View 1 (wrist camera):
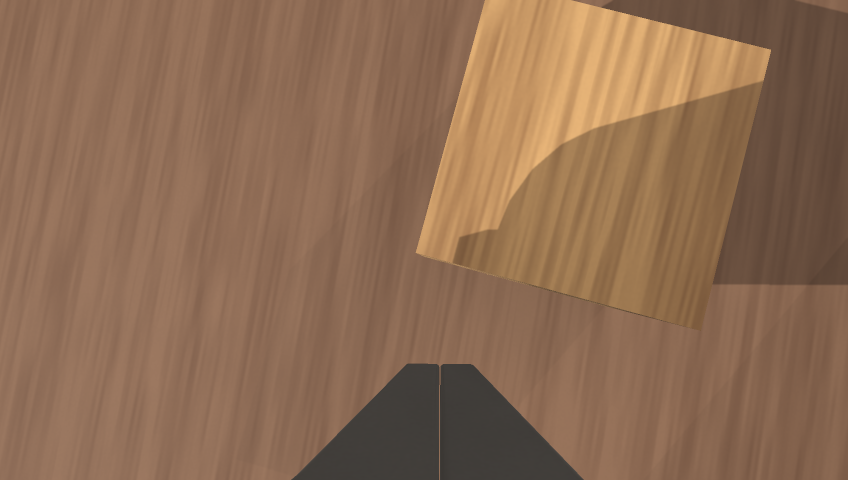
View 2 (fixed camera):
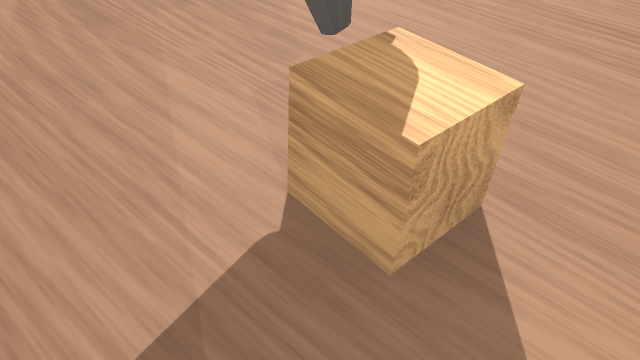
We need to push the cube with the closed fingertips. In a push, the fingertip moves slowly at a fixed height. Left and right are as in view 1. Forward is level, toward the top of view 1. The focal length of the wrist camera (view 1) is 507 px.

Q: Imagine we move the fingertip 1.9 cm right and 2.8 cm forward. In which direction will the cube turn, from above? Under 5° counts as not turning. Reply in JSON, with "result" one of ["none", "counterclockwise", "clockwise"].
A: {"result": "none"}

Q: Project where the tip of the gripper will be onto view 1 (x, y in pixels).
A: [532, 235]

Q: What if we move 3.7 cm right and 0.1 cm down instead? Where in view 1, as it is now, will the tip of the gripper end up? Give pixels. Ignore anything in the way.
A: [624, 377]

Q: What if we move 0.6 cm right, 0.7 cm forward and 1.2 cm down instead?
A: [465, 332]

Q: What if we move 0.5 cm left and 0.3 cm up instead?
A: [412, 379]

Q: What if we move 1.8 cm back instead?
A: [439, 468]

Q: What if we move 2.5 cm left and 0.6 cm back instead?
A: [316, 406]
